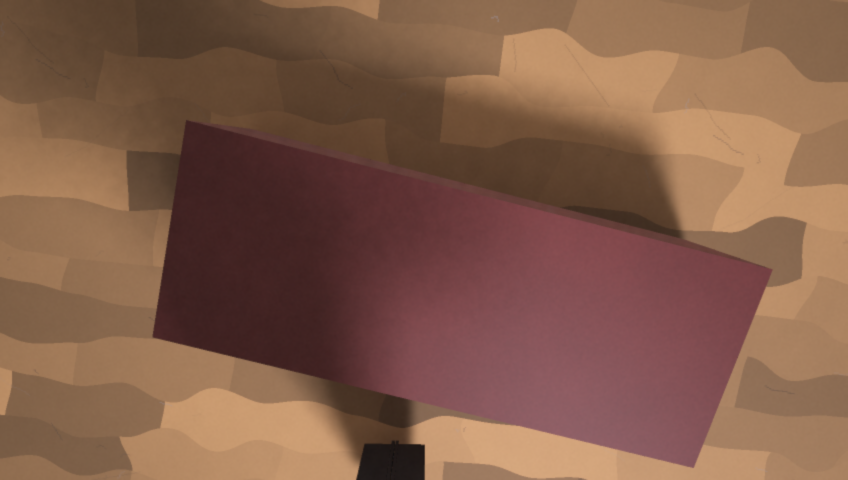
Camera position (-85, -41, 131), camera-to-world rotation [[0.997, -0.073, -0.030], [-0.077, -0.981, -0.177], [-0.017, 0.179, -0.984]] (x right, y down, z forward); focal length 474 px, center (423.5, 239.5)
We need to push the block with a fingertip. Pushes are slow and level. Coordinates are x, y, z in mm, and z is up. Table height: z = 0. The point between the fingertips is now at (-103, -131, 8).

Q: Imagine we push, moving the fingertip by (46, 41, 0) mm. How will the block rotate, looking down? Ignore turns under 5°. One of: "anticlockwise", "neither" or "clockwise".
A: anticlockwise
